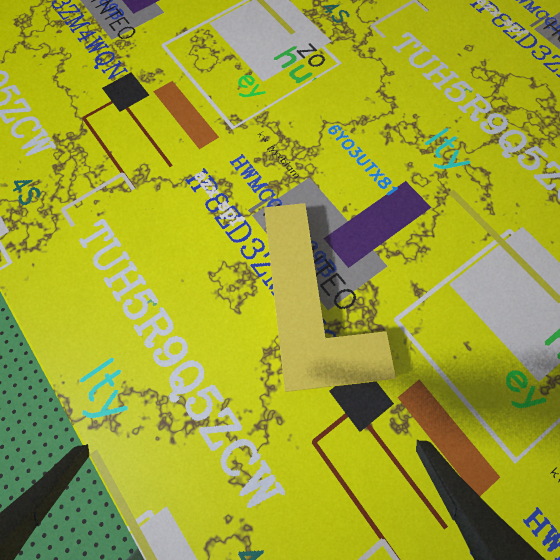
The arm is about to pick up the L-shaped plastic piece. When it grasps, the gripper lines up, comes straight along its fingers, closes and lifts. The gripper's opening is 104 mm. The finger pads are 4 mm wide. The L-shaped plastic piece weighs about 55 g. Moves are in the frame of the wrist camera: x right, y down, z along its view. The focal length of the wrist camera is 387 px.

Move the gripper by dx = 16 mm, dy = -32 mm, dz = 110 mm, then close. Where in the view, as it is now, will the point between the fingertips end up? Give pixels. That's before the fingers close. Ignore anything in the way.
[292, 314]

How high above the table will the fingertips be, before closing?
7 mm

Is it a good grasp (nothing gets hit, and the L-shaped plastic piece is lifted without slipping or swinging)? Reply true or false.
true

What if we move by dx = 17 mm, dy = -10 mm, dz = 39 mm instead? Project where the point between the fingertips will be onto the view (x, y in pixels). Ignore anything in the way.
[298, 384]

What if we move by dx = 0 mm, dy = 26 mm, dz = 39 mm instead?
[259, 468]

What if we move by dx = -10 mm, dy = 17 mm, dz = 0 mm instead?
[219, 502]

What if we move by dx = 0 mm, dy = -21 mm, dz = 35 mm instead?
[258, 358]

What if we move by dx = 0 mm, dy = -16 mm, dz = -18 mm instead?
[248, 419]

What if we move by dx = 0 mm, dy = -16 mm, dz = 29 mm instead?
[257, 374]

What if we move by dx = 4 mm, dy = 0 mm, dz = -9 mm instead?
[264, 460]
